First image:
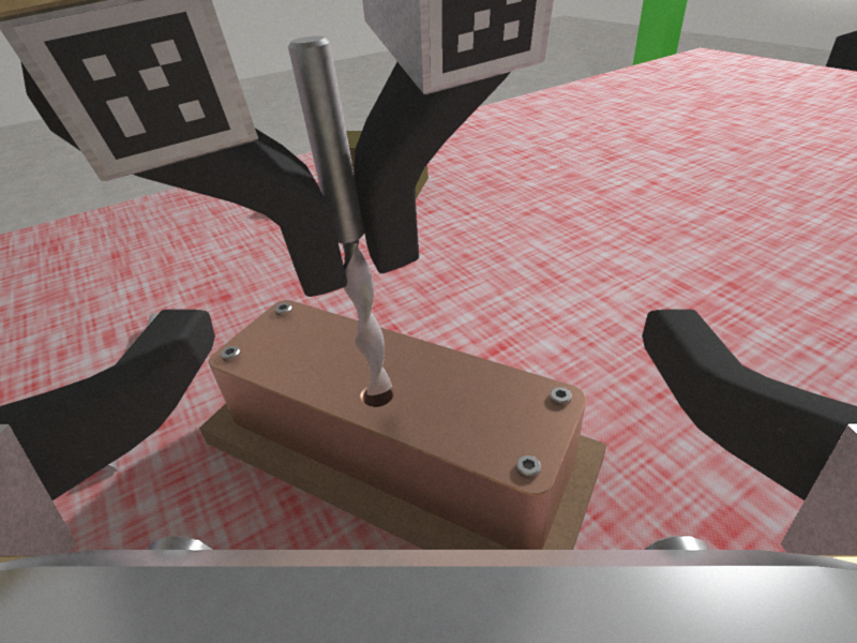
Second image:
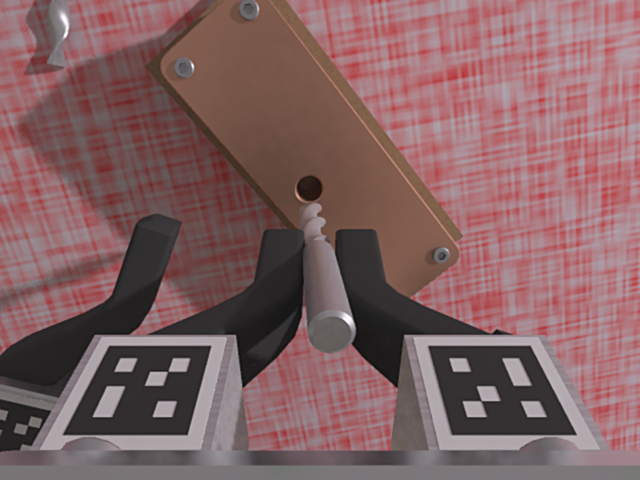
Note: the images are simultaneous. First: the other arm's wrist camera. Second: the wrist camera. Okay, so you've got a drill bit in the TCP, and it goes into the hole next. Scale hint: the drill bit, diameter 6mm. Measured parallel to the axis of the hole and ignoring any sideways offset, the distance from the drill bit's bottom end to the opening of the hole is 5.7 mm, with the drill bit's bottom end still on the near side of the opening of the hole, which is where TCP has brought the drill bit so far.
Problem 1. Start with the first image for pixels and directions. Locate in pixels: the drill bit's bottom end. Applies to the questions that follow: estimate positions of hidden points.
(379, 389)
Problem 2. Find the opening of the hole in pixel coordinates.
(377, 394)
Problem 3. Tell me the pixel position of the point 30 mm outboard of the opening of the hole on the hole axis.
(358, 290)
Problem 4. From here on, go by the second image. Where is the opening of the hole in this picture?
(309, 189)
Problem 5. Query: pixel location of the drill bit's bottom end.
(310, 209)
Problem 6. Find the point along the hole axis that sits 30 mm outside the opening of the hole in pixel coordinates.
(317, 215)
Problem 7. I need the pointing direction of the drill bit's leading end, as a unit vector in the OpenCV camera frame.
[-0.06, -0.28, 0.96]
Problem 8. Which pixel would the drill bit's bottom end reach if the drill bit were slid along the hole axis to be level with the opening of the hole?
(309, 204)
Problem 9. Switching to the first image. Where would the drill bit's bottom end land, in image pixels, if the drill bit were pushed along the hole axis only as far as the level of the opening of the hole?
(382, 406)
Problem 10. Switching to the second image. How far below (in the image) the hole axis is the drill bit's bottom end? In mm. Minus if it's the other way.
+4
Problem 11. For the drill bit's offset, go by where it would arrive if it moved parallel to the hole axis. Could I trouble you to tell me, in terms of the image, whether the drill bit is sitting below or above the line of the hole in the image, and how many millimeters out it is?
Below, 4 mm
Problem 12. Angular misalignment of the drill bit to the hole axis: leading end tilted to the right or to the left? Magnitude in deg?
1.2° right
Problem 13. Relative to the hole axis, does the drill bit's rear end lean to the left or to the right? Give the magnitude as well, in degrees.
1.2° left
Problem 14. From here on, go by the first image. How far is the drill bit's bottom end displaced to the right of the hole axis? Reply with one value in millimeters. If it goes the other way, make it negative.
+1
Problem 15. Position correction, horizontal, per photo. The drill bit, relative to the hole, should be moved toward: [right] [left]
Left
